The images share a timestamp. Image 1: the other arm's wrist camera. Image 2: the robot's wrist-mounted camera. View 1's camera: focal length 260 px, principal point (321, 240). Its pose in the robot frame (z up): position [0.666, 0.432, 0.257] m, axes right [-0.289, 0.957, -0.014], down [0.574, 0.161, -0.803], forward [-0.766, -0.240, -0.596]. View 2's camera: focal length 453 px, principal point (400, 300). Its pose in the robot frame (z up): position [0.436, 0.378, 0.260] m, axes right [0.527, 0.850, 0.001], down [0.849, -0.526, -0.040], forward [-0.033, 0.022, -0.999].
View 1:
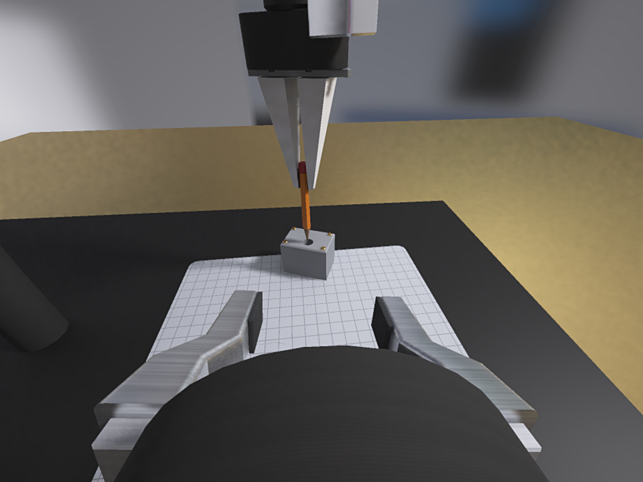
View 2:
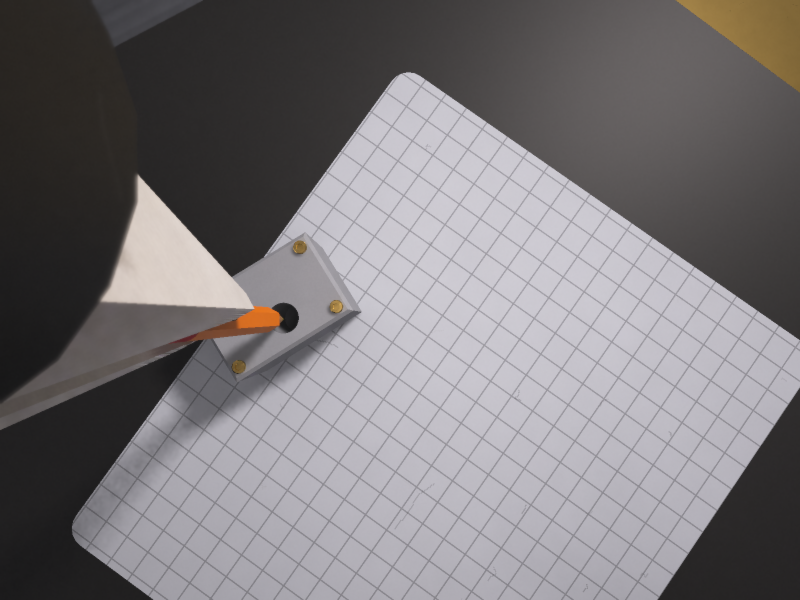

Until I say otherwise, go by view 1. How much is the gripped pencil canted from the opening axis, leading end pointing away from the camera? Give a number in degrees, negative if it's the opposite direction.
0
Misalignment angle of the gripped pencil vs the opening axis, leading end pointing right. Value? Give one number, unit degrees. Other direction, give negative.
0
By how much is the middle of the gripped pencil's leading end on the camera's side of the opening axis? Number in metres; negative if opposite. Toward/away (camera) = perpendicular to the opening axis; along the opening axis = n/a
0.000
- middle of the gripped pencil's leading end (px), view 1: (307, 241)
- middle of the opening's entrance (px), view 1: (307, 242)
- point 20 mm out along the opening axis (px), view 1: (307, 229)
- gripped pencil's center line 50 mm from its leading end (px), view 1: (305, 207)
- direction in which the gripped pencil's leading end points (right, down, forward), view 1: [0.02, 0.80, 0.60]
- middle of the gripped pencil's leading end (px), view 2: (282, 319)
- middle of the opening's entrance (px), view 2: (283, 318)
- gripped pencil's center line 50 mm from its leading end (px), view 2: (245, 320)
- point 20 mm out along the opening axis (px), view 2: (271, 318)
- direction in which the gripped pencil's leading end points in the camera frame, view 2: [0.00, 0.04, 1.00]
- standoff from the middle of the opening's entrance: 0.002 m
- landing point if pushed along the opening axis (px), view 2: (283, 319)
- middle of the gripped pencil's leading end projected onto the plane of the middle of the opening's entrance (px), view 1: (307, 242)
